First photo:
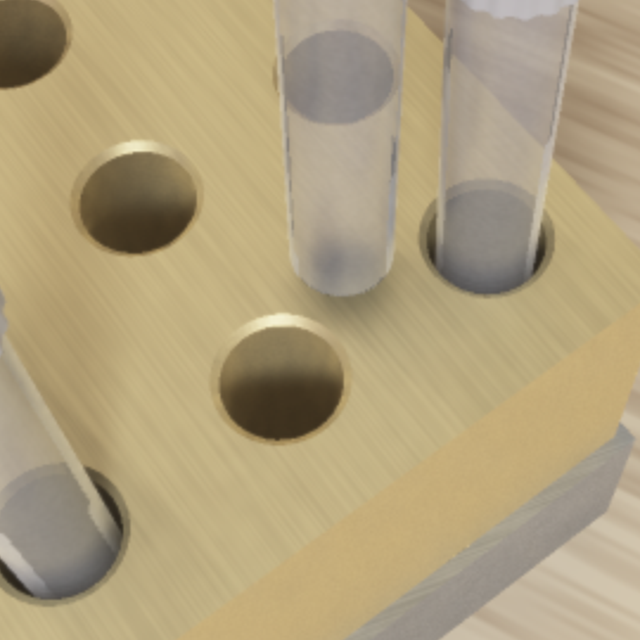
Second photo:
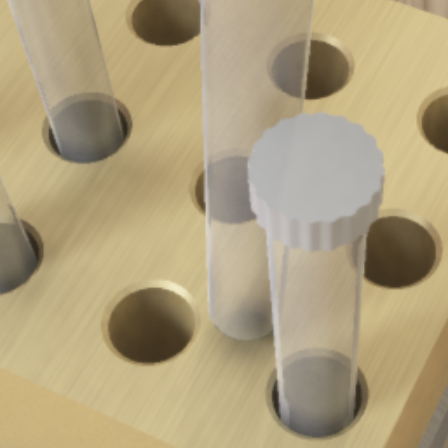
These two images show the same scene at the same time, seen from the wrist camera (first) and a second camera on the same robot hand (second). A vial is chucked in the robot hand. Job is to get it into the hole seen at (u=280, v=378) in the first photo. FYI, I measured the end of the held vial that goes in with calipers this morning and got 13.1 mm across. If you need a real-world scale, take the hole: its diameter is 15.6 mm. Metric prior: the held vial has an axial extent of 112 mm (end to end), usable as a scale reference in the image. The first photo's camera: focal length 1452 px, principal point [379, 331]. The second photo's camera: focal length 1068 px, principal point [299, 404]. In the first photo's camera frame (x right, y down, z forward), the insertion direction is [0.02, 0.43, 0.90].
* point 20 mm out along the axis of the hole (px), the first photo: [267, 306]
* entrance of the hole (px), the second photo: [150, 321]
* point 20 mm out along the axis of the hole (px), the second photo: [133, 259]
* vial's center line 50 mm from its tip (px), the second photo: [252, 118]
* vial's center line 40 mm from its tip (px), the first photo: [340, 44]

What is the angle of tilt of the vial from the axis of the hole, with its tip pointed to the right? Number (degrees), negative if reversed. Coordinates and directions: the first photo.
-3

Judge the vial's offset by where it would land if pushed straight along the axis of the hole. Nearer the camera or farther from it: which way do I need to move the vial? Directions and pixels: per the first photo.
Nearer the camera.

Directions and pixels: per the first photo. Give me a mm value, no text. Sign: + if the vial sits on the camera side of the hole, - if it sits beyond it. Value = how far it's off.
-14.1
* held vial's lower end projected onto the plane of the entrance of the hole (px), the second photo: [247, 319]
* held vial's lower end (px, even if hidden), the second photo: [245, 310]

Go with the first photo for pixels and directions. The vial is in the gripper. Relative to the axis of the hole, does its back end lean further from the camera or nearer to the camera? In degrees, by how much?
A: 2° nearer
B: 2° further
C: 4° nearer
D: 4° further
D

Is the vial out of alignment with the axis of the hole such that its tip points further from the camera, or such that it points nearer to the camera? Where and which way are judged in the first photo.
nearer

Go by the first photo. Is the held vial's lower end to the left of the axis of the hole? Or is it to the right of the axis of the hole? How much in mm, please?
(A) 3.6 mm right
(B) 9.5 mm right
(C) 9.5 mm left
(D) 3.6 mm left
B
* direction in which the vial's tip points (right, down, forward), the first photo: [-0.02, 0.49, 0.87]
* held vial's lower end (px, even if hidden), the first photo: [341, 255]
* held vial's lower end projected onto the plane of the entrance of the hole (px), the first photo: [342, 268]
